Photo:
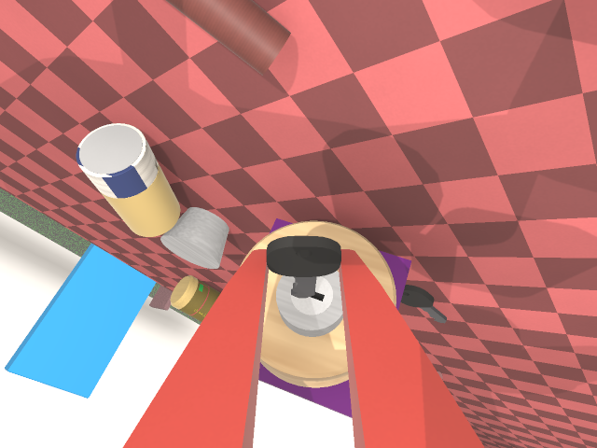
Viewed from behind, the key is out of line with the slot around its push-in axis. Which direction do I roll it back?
Clockwise
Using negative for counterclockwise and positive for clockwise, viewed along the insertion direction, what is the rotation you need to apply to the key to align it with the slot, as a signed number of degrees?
+21°
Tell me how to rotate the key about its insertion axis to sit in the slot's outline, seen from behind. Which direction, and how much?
Clockwise, 21 degrees
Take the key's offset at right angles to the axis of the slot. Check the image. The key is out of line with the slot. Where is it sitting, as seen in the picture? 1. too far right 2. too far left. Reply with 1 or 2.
2
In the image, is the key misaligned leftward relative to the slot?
Yes
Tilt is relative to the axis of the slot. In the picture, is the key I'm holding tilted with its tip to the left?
Yes
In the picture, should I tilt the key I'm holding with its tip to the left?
No
